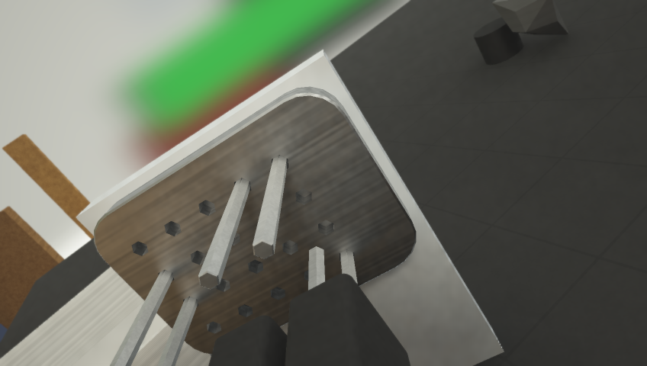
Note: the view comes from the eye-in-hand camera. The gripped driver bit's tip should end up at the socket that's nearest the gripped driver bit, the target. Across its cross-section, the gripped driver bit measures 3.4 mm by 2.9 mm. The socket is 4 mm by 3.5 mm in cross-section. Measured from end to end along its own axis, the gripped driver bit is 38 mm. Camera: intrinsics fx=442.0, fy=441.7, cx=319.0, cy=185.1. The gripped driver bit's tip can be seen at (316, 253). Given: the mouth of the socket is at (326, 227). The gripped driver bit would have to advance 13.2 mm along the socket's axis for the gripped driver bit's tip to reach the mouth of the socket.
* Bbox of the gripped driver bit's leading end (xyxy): [309, 246, 324, 259]
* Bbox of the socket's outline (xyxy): [318, 220, 333, 234]
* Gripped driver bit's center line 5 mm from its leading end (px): (316, 267)
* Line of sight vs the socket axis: 29°
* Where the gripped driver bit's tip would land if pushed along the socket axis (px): (316, 220)
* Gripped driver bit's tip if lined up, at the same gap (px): (327, 260)
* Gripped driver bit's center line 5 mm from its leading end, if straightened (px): (316, 267)

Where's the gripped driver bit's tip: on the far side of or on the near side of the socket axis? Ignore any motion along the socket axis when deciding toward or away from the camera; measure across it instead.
Near side

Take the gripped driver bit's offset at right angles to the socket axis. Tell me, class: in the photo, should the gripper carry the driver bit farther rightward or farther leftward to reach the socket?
It should carry it farther rightward.

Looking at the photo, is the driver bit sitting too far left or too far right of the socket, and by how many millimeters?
Too far left, 2 mm

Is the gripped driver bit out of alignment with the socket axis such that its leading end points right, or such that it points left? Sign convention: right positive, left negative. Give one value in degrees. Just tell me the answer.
0
